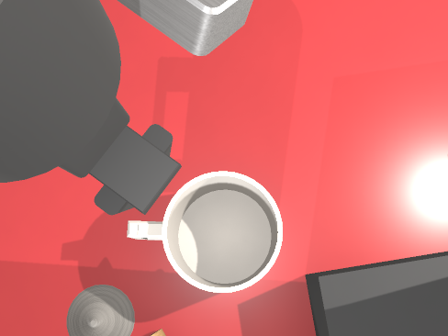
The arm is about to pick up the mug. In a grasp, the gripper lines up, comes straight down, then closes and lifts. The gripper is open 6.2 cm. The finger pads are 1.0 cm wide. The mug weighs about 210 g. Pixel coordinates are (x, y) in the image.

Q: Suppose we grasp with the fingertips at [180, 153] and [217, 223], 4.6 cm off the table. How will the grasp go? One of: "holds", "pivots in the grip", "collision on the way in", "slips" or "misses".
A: holds
